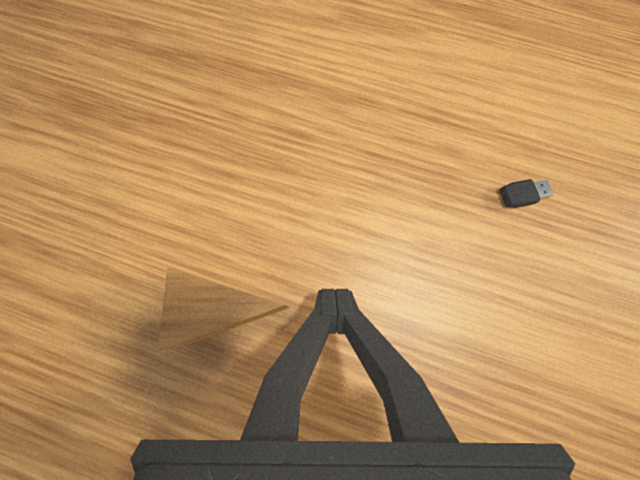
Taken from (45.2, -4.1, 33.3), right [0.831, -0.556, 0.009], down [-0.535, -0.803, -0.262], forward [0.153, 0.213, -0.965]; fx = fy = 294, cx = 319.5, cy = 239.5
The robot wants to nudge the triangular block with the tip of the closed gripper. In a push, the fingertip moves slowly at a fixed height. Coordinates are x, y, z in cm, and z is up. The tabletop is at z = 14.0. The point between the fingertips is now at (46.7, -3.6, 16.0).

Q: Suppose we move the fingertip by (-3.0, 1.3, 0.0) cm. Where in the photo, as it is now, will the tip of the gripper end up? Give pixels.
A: (278, 308)

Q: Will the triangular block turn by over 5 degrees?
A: No.

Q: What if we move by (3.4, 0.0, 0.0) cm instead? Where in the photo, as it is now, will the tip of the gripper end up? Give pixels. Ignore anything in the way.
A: (381, 265)

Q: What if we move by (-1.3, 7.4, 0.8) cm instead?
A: (248, 203)

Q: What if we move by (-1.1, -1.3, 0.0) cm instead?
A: (332, 327)

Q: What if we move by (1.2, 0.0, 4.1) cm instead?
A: (362, 275)

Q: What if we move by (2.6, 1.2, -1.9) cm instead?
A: (355, 262)

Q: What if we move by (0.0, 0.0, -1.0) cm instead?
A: (333, 298)

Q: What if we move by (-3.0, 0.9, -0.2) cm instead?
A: (282, 314)
